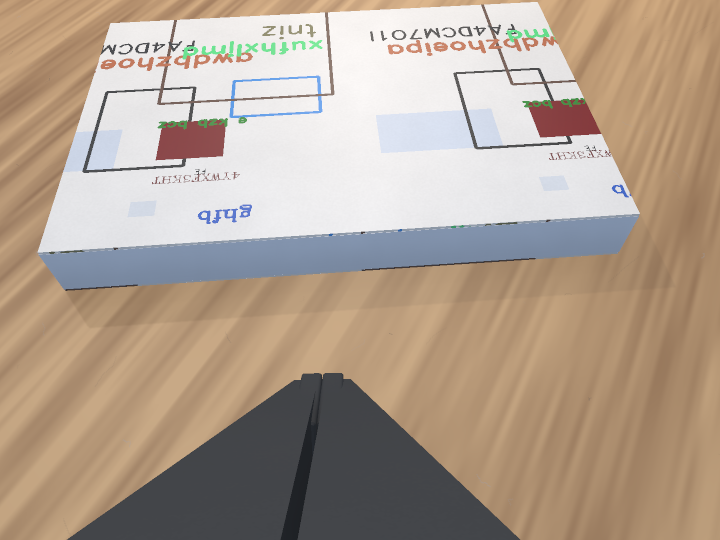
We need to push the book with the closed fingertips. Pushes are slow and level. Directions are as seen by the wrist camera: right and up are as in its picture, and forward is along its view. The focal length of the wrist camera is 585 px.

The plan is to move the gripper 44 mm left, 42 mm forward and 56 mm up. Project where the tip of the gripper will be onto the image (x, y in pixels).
(198, 204)

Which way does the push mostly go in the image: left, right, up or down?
up

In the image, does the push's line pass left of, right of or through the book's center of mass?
Left of it

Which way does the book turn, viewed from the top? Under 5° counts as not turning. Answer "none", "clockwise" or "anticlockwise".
clockwise

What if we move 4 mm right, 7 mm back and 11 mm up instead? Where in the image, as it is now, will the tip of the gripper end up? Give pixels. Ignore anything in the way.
(336, 361)

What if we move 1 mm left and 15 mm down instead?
(319, 456)
